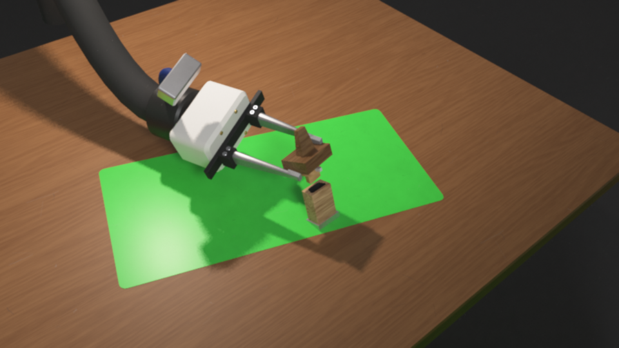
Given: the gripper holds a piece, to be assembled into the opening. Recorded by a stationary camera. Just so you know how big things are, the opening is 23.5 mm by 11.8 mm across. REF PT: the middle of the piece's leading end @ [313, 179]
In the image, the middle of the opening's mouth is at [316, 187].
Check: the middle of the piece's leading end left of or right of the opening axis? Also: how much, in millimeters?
1.7 mm left
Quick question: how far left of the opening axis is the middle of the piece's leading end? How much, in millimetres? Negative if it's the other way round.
1.7
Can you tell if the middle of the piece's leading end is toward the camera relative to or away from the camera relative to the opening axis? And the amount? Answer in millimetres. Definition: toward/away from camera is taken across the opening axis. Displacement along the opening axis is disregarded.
Hard to tell from this view: somewhere between 1.0 mm toward and 9.0 mm away. I'd look again from closer, or from another side.
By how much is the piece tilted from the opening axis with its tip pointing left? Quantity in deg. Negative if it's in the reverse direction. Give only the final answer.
-2
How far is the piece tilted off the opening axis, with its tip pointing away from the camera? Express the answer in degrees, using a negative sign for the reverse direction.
-4
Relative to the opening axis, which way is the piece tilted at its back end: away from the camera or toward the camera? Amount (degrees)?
4 degrees away
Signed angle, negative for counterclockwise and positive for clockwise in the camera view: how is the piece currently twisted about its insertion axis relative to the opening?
-12°
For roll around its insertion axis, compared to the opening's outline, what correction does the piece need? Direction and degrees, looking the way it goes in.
Clockwise 12°
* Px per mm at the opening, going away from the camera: 0.4
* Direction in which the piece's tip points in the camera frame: [0.23, 0.86, 0.45]
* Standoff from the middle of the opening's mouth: 11.0 mm
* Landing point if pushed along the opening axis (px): [314, 187]
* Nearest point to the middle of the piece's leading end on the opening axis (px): [314, 179]
